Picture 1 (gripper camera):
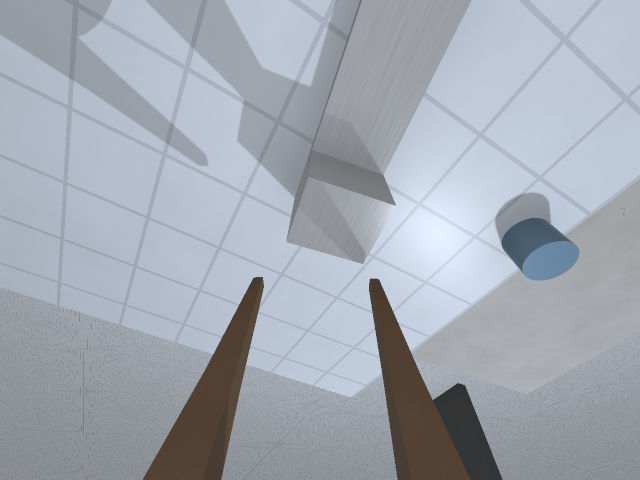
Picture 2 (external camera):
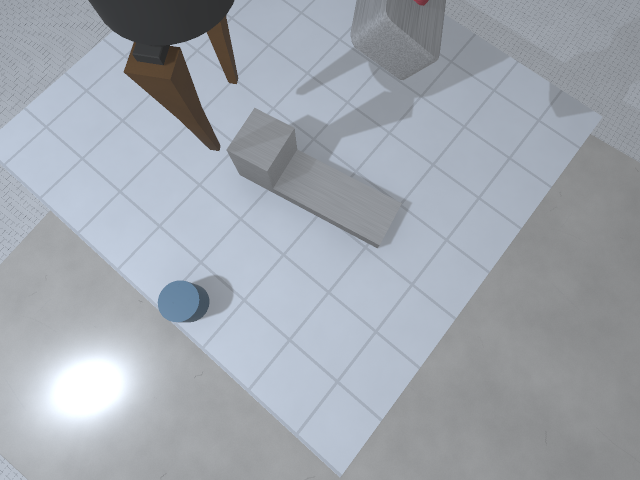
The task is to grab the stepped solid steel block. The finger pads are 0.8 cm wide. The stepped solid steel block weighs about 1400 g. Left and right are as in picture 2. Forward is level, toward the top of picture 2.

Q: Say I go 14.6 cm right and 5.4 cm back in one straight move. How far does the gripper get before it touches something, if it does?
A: All the way
